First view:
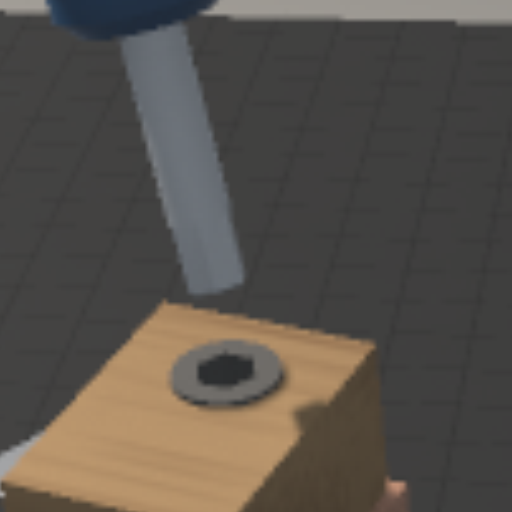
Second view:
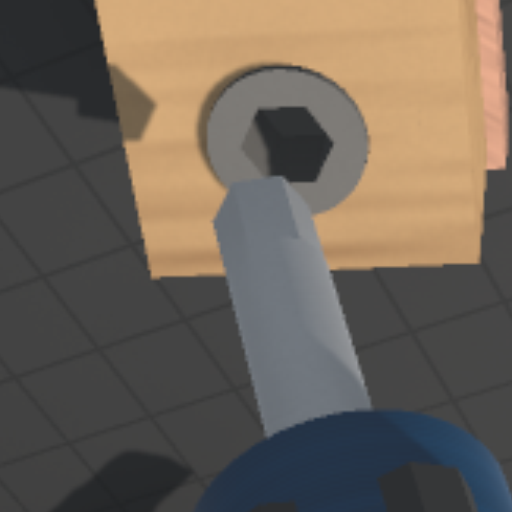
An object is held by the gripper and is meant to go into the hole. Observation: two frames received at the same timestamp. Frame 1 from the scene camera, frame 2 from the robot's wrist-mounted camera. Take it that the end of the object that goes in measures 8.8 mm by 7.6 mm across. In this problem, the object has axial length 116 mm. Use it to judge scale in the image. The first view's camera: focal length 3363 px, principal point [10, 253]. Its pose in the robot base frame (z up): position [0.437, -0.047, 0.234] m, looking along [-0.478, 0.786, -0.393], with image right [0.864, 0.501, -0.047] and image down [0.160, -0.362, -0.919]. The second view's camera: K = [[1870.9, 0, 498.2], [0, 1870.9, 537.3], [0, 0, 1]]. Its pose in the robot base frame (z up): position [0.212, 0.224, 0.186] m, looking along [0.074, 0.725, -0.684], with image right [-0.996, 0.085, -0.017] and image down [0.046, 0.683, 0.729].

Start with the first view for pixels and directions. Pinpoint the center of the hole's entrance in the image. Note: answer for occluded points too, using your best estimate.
[225, 370]
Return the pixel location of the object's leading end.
[218, 286]
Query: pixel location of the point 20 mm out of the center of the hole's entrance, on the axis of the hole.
[211, 247]
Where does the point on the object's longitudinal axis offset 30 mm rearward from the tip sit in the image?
[163, 76]
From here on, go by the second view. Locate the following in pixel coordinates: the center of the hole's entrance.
[287, 145]
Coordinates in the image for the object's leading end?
[259, 210]
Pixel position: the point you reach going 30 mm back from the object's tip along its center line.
[322, 433]
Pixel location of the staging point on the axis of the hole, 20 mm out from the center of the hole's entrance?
[260, 246]
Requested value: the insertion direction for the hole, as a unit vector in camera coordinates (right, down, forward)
[0.03, -0.61, 0.79]
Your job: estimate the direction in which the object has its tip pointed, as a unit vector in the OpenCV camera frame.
[-0.25, -0.71, 0.66]
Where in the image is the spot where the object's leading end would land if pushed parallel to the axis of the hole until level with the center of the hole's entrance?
[278, 140]
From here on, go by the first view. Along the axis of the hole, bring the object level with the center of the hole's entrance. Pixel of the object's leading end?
[228, 374]
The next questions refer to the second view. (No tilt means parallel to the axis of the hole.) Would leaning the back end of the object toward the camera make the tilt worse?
No
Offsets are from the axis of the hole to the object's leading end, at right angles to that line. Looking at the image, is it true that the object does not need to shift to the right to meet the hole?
No
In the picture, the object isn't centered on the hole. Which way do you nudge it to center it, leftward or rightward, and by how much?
Rightward, 1 mm
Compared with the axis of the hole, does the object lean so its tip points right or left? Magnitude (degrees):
left, 18.1°
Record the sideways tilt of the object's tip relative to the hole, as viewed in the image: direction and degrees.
Left, 18.1°
